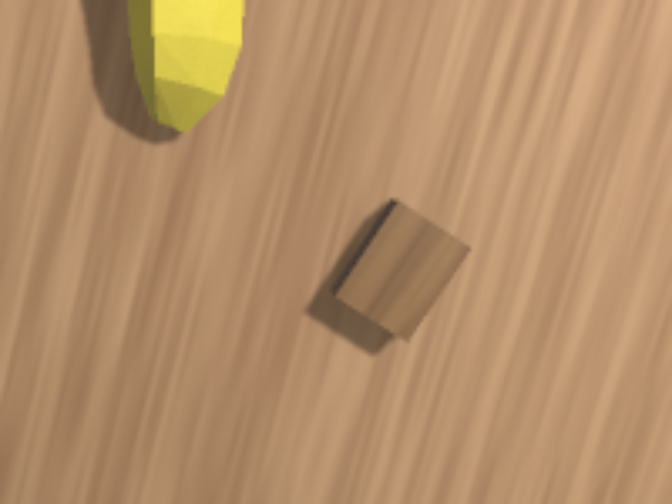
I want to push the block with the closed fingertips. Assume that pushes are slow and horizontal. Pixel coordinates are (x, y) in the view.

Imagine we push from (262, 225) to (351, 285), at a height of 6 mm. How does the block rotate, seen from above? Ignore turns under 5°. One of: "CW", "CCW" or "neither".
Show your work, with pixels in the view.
In the view, it goes mostly right.
The center of mass is at (399, 269).
The push's line passes below the center of mass.
Pushing right, below the center of mass, turns it counterclockwise.
Answer: CCW
